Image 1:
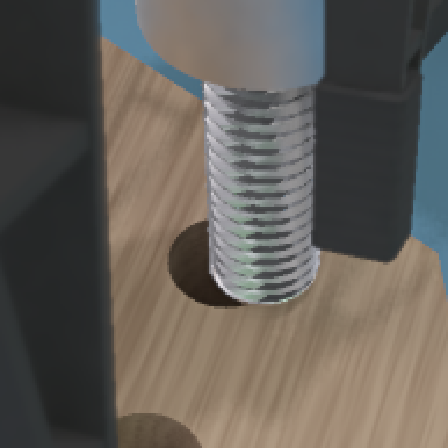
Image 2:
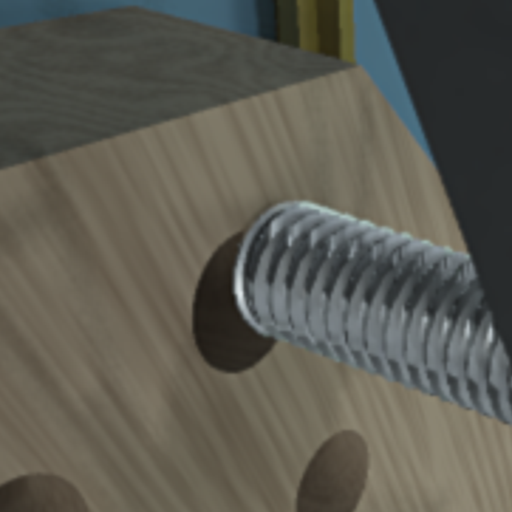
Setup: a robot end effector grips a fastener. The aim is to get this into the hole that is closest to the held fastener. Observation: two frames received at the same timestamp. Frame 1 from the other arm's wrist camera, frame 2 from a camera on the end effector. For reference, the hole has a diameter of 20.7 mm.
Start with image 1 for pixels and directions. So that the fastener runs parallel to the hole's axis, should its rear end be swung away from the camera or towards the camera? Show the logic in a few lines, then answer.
Tip at [264, 267]
50 mm back along its center line: [264, 44]
If it were straight, that would be at [280, 61]
The difference has a component of 16.8 px away from the camera
At about 4.81 px/mm, that's 16.8 / 4.81 = 3.5 mm
Its rear end leans asin(3.5 / 50) = 4° that way, so its tip points towards the camera
Final answer: Towards

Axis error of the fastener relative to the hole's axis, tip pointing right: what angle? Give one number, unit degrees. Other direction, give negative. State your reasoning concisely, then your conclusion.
Tip at [264, 267]
50 mm back along its center line: [264, 44]
If it were straight, that would be at [280, 61]
The difference has a component of 16.7 px left
At about 6.62 px/mm, that's 16.7 / 6.62 = 2.5 mm
Its rear end leans asin(2.5 / 50) = 3° that way, so its tip points right
Final answer: +3

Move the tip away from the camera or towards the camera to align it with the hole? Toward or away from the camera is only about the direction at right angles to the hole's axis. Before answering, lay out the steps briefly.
Image 1: tip at [264, 267], hole at [224, 261]
Image 2: tip at [281, 267], hole at [245, 302]
Let g be the gap along the axis, d the offset away from image 1's camera, and s the offset to the right in image 1
s ≈ 7.3 mm
In image 1 it looks -0.7 mm out along the axis: 0.62 g + 0.79 d - 0.02 s = -0.7
In image 2 it looks 3.1 mm out along the axis: 0.8 g - 0.56 d + 0.21 s = 3.1
Solving: g = 0.9 mm, d = -1.4 mm
Final answer: Away
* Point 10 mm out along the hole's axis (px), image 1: [225, 226]
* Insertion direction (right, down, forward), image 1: [-0.02, 0.48, 0.87]
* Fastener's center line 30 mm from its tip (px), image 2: [454, 327]
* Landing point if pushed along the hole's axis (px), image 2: [275, 265]
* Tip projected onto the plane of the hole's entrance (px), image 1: [264, 270]

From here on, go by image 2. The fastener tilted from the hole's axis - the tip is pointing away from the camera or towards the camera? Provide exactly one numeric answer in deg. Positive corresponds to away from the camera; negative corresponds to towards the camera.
+5

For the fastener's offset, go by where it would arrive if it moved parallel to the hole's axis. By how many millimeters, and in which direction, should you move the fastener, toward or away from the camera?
4.1 mm toward the camera
